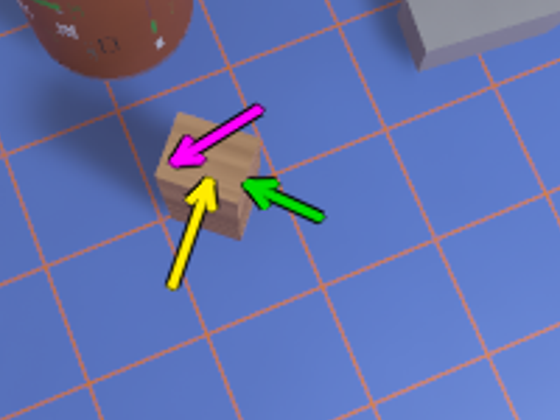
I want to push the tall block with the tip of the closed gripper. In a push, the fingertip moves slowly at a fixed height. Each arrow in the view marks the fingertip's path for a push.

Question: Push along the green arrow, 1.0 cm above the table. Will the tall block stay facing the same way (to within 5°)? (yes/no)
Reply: no
